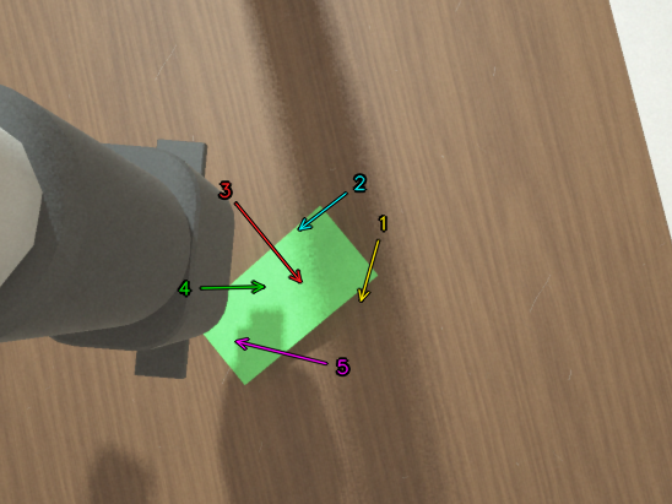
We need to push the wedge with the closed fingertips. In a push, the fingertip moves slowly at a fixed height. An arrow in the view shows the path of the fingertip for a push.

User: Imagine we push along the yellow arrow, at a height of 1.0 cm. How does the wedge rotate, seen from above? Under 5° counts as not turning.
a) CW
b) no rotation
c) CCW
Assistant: a
